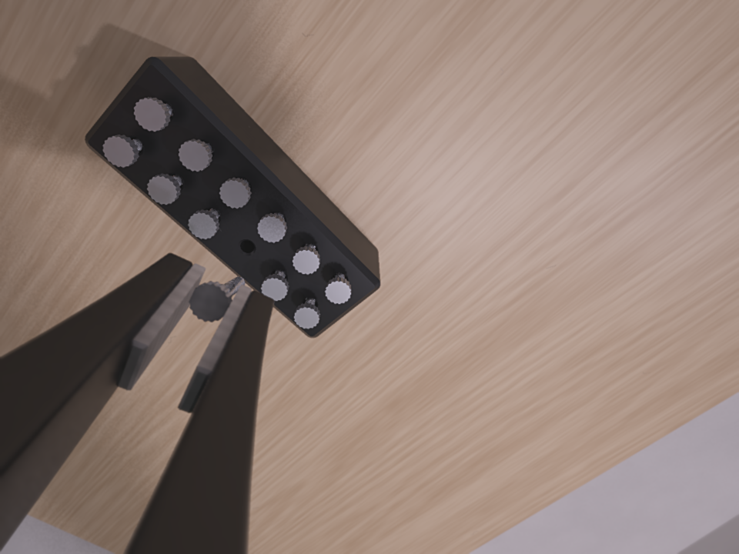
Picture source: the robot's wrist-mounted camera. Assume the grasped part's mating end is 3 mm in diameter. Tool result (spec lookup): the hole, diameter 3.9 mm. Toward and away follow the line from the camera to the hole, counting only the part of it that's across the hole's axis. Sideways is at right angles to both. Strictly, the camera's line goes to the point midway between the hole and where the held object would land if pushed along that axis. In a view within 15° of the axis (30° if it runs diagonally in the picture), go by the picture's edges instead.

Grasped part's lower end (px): [238, 282]
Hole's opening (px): [246, 247]
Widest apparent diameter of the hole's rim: 14 px
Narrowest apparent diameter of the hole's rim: 12 px
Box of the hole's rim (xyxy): [239, 241, 253, 253]
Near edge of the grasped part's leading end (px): [242, 277]
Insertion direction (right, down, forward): [-0.01, -0.45, 0.89]
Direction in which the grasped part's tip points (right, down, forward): [-0.03, -0.17, 0.99]
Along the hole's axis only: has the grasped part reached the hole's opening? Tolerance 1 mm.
No
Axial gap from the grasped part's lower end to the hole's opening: 26.7 mm
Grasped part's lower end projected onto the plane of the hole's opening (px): [263, 238]
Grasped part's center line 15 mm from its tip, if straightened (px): [218, 318]
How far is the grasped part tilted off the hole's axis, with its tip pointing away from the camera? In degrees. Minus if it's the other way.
15
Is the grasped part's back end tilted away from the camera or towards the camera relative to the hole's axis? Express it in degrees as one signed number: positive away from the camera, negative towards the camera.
-15
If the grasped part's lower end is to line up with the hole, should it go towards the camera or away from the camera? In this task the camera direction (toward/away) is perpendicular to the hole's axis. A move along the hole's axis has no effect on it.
Away
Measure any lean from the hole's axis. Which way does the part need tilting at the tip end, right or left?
Left
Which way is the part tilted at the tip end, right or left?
Right
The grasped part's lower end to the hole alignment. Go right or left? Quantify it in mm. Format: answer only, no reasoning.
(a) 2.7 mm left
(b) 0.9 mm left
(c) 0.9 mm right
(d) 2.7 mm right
a
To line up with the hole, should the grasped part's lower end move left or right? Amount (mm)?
Left, 2.7 mm
